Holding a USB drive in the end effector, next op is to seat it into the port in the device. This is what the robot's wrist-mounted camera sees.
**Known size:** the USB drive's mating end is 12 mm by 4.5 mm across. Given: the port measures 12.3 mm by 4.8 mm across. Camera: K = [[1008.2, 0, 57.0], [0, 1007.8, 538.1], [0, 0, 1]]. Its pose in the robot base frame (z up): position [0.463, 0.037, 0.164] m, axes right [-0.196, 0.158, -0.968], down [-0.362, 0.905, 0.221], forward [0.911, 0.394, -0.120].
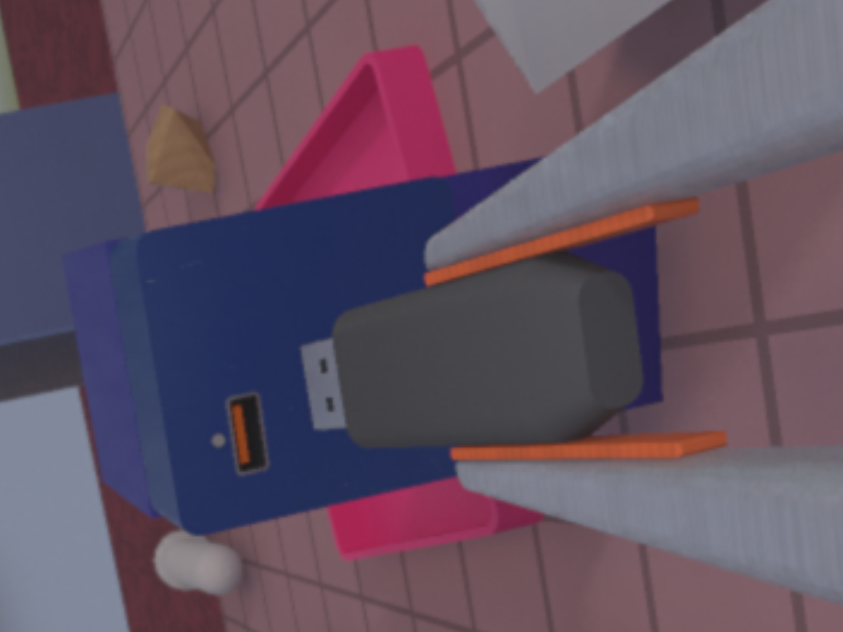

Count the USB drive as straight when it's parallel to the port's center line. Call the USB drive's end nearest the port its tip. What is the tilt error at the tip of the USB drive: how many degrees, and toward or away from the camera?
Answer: 2.0° toward the camera

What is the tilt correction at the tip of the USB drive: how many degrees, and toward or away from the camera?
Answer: 2.0° away from the camera

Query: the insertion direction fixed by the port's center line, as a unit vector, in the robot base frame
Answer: [0.99, 0.16, 0.00]

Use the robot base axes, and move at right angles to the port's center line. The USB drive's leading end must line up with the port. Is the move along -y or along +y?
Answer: +y

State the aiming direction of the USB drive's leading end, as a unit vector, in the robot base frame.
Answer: [0.96, 0.28, 0.10]

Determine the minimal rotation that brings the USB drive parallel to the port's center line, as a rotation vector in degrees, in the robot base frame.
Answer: [-1, 6, -7]

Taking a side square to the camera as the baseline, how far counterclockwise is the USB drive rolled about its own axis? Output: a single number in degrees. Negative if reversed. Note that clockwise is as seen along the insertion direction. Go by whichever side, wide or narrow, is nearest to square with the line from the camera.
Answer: 2.4

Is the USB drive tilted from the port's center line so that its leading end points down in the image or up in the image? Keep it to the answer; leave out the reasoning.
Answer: Down

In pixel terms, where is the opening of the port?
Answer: x=247, y=433

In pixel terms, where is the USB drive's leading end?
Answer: x=321, y=385

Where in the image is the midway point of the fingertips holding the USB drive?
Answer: x=457, y=364

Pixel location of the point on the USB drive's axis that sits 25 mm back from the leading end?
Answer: x=426, y=369

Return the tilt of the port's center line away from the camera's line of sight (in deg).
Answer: 21.4

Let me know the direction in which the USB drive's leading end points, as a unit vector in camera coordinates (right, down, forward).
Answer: [-0.24, -0.07, 0.97]

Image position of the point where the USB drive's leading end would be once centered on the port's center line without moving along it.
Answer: x=308, y=453
